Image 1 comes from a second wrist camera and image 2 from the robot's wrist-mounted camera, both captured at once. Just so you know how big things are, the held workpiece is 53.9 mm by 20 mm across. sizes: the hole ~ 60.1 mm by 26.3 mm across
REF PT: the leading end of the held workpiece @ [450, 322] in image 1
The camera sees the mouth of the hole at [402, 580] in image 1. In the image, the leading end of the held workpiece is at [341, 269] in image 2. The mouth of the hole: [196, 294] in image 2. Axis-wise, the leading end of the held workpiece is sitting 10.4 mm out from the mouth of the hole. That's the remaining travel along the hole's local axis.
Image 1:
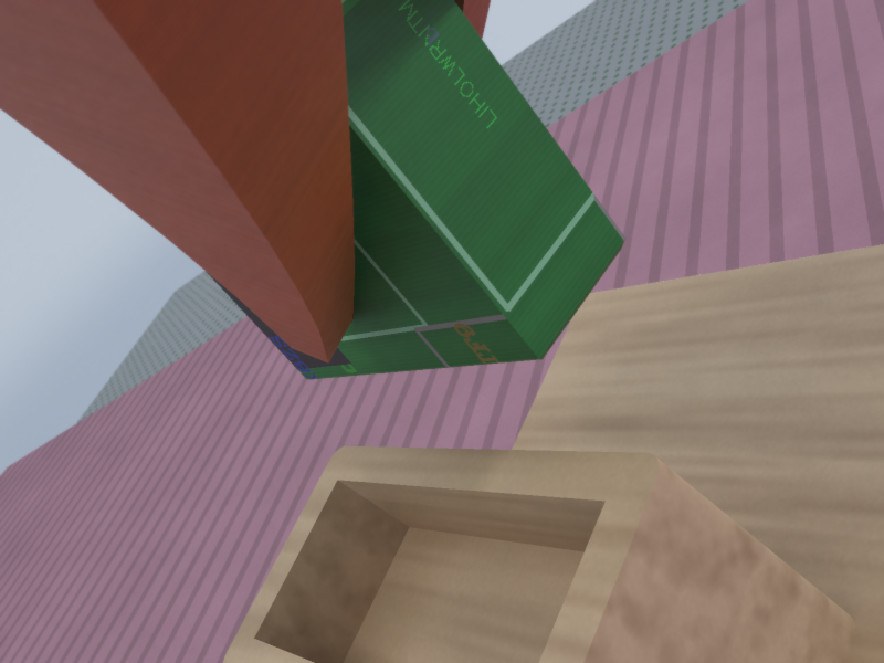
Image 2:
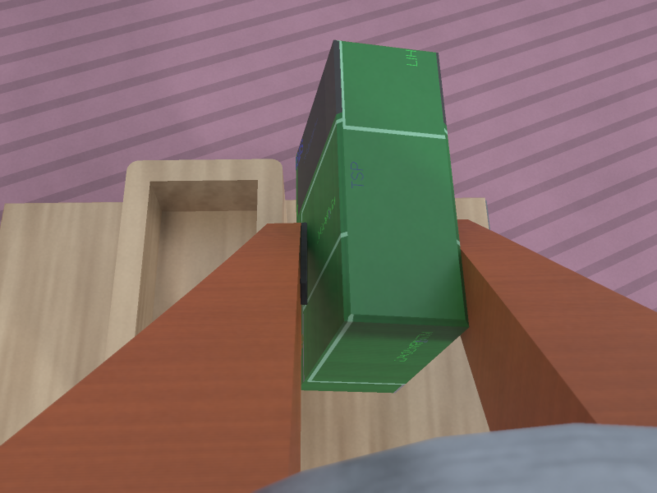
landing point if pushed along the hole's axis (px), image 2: [340, 288]
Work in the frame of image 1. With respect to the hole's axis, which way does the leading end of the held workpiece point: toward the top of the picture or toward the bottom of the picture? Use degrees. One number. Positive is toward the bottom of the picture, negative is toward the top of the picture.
11
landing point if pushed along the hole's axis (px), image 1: [502, 364]
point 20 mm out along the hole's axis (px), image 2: [182, 256]
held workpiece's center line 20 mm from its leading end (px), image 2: [364, 228]
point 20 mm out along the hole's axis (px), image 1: [279, 503]
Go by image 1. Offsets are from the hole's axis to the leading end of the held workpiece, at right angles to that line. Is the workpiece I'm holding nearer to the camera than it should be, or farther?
It's farther than it should be.
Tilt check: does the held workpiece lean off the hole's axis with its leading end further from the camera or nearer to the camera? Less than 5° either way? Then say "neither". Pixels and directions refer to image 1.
neither
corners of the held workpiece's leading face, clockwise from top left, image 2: [298, 162], [376, 169], [389, 389], [301, 387]
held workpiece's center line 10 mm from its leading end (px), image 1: [404, 267]
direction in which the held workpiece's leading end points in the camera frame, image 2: [-0.21, 0.43, 0.88]
